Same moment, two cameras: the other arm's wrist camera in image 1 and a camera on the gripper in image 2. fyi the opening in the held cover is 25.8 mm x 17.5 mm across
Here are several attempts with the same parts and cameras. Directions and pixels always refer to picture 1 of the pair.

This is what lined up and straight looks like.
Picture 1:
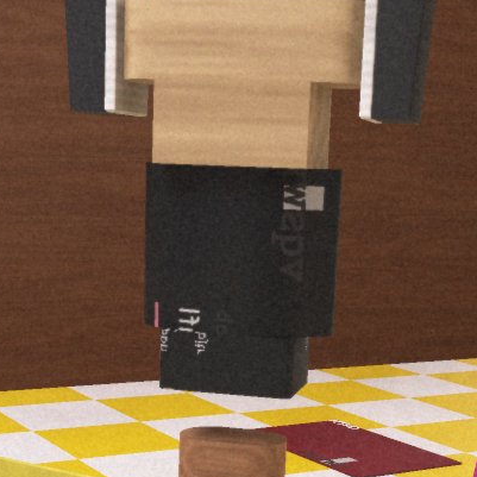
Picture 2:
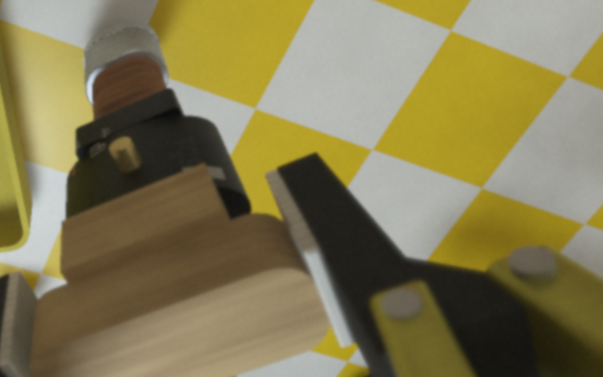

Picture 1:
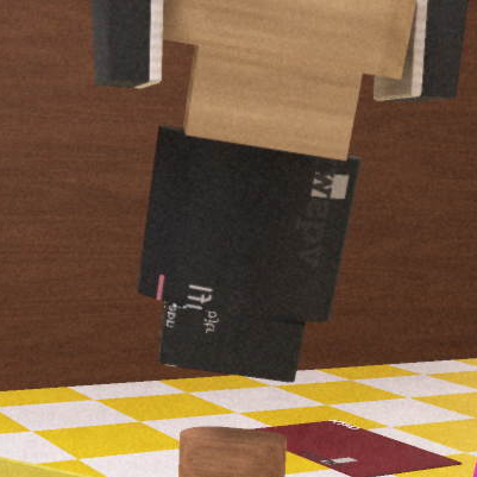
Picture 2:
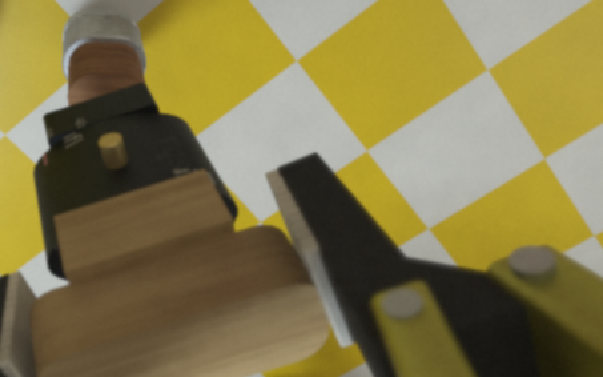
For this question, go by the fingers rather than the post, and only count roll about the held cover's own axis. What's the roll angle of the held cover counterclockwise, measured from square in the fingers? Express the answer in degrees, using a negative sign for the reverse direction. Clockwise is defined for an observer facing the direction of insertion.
-10

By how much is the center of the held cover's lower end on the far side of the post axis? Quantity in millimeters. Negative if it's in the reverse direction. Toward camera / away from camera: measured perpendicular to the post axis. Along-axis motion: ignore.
-1.0
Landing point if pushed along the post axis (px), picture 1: (222, 436)
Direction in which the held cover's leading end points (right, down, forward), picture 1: [-0.16, 0.94, 0.29]
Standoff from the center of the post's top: 16.8 mm

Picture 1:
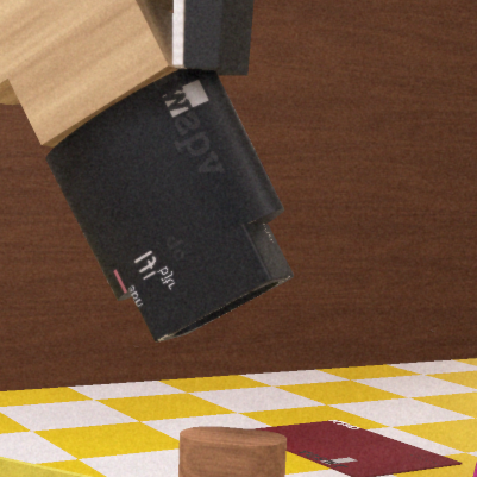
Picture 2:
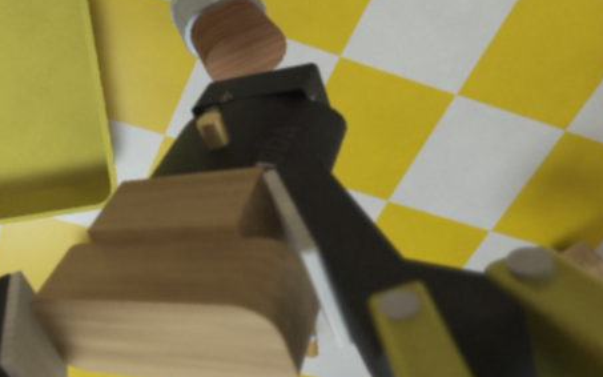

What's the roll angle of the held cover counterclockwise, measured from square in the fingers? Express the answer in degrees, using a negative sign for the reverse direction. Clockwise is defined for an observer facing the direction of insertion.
-1

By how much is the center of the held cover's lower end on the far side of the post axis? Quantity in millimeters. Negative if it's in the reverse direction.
-2.8
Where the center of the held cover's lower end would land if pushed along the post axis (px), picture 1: (221, 438)
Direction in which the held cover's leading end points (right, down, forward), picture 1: [0.45, 0.89, -0.01]
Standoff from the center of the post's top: 28.3 mm

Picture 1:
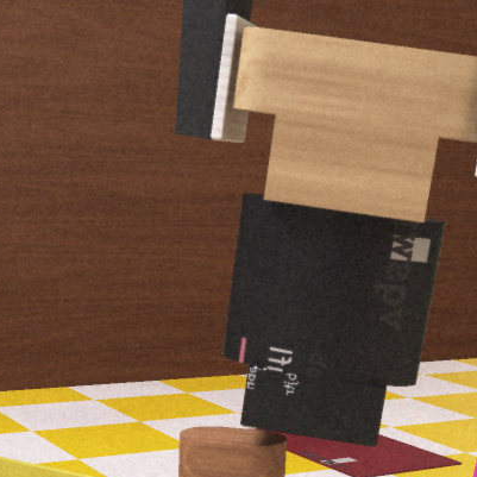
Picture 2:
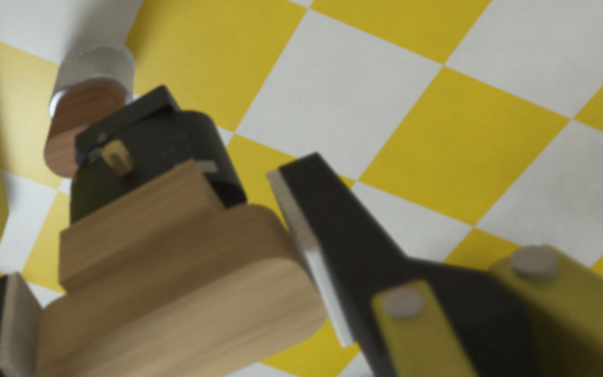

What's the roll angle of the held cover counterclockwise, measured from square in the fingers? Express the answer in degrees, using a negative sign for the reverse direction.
+8

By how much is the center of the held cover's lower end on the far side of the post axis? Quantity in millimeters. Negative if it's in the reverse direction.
-3.2
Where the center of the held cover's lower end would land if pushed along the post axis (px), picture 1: (308, 442)
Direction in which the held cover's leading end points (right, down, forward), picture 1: [-0.14, 0.96, 0.23]
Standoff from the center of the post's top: 3.8 mm

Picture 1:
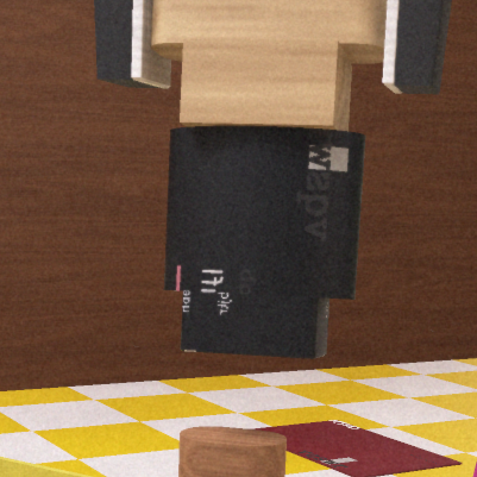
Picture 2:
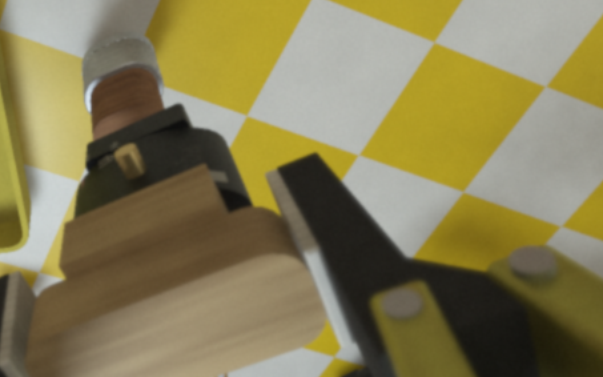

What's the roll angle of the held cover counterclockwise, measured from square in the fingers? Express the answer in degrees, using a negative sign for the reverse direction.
+1
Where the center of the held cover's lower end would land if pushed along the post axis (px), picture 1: (251, 436)
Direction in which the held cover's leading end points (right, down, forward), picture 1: [-0.05, 0.99, 0.09]
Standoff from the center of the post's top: 18.6 mm
